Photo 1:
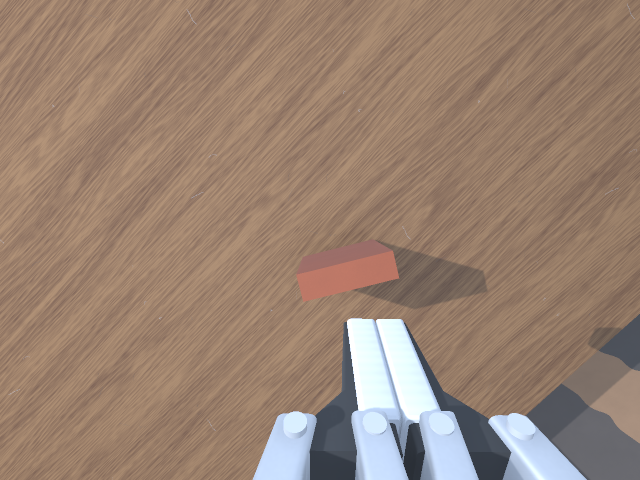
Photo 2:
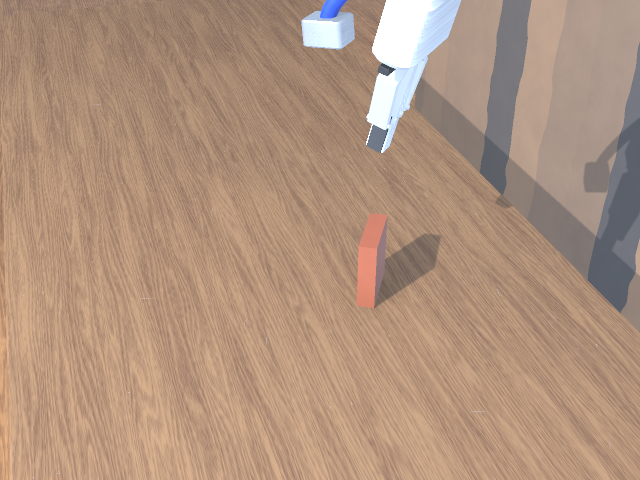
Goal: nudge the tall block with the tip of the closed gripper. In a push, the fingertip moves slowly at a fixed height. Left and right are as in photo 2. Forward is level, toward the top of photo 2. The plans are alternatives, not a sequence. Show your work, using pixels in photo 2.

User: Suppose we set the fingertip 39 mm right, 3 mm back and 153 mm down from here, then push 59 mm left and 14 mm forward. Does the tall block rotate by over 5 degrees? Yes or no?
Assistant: Center of mass: (372, 260)
Path: (410, 283) to (351, 274)
Looking along the push, its line passes 6 mm right of the center of mass.
Pushing on the right turns it counterclockwise.
Answer: Yes

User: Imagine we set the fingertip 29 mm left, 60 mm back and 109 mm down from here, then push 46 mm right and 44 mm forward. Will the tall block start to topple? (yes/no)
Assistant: Center of mass: (372, 260)
Path: (345, 281) to (391, 254)
The push is 54 mm up, and the edge of the base is 31 mm past the center of mass.
Tipping takes table friction over about 0.6, and most tables have less.
Answer: no
